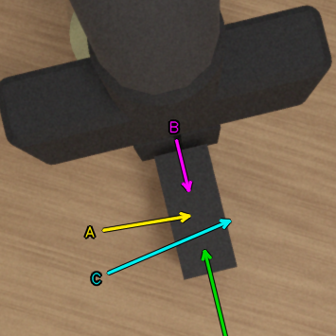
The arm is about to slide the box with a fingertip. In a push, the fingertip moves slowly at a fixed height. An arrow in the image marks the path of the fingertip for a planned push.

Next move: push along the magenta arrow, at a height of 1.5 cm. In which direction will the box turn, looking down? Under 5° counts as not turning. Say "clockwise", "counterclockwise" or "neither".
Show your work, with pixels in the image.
The push goes from (176, 140) to (188, 190).
In the image, it goes mostly down.
The center of mass is at (195, 215).
The push's line passes through the center of mass.
Pushing down, through the center of mass, slides it with almost no turn.
Answer: neither
